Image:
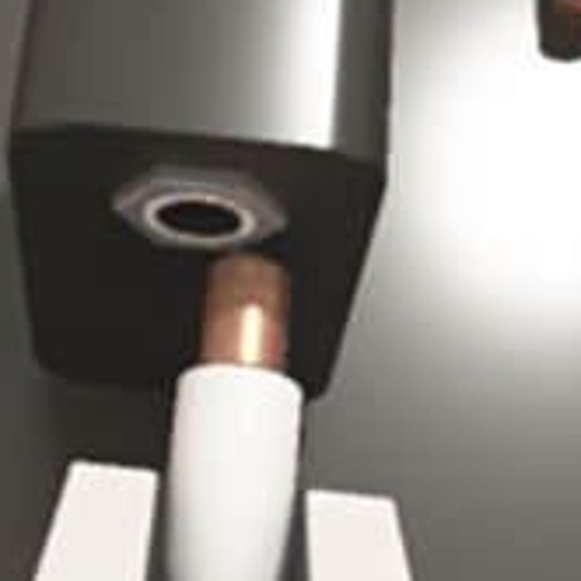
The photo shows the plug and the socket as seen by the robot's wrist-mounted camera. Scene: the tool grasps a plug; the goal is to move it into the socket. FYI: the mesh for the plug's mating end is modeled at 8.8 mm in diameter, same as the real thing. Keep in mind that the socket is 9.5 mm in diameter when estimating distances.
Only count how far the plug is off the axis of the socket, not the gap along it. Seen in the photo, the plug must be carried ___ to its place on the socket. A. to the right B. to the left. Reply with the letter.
B
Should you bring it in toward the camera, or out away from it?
In toward the camera
